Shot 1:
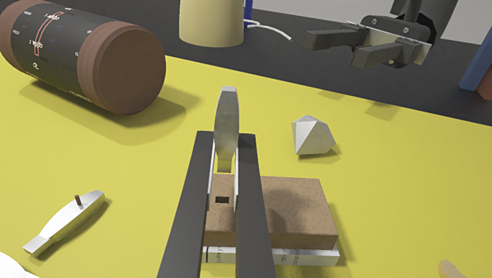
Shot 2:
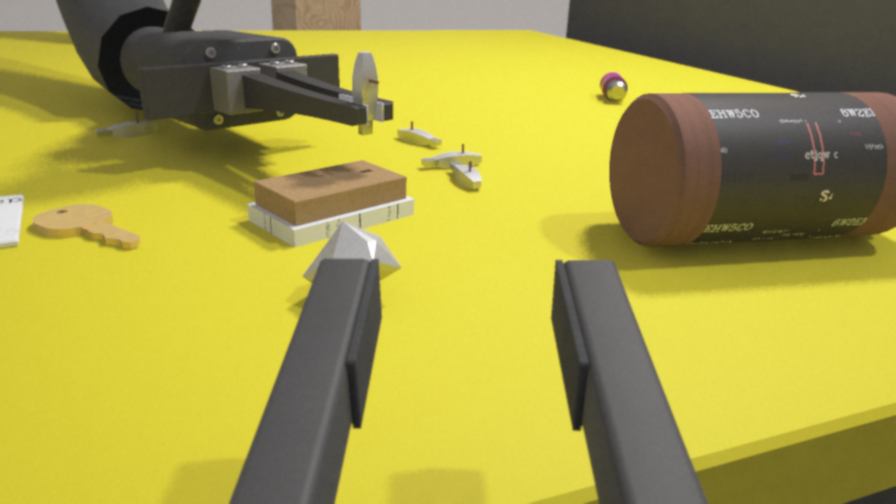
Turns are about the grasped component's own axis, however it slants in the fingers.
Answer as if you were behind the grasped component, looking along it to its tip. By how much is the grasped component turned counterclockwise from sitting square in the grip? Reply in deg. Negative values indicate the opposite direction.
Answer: 0.0
